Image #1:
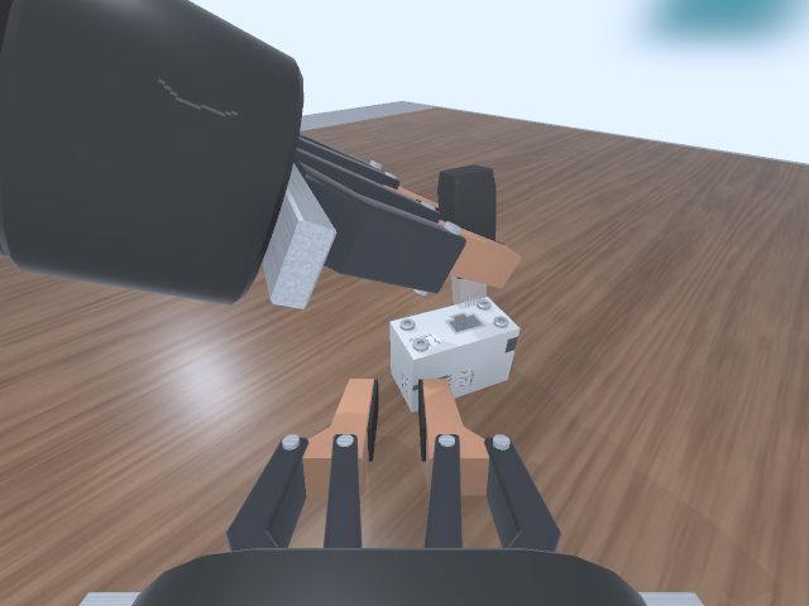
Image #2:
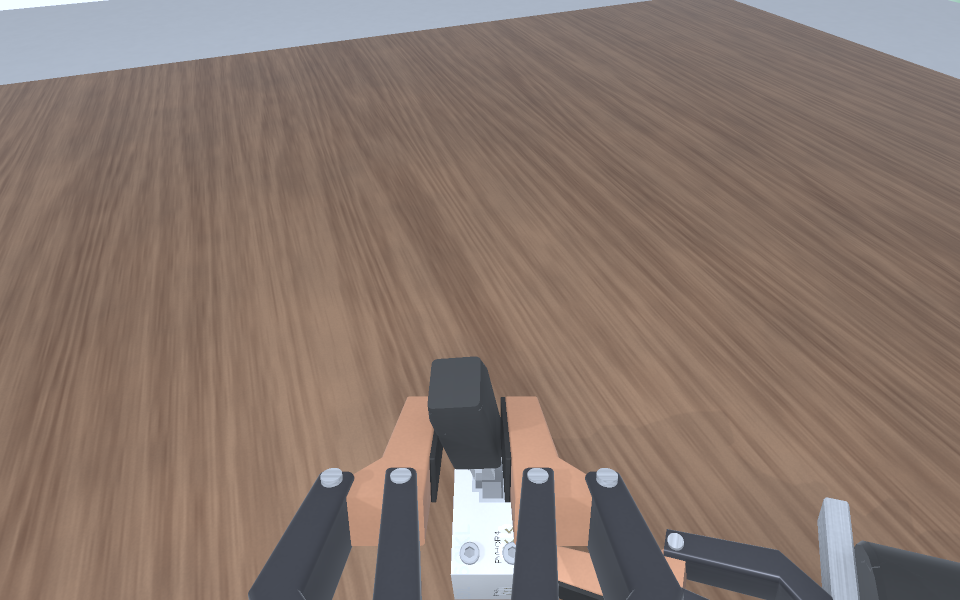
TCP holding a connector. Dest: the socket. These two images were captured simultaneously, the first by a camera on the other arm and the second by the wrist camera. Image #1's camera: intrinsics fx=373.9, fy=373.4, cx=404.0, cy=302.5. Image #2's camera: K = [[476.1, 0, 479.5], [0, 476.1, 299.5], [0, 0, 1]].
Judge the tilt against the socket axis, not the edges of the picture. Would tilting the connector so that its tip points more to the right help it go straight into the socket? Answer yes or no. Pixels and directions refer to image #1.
no
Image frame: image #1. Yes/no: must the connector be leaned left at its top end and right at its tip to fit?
no
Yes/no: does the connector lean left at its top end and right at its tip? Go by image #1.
yes
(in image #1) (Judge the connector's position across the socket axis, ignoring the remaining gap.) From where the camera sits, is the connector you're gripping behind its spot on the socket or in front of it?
Behind
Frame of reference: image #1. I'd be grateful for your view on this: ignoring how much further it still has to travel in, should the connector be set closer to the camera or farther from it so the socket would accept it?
closer
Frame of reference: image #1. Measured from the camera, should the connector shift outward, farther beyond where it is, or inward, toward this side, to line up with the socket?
Inward
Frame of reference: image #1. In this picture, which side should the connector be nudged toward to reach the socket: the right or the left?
It should be nudged toward the left.
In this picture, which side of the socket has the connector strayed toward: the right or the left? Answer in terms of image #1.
It has strayed toward the right.
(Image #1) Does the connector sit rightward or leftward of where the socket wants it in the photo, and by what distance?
Rightward, 1 mm
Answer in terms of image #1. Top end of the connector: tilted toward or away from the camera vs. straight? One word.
away
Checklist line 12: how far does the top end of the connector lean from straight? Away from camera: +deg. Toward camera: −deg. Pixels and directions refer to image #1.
5°
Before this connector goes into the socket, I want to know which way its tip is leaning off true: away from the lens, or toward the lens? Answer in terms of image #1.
Toward the lens
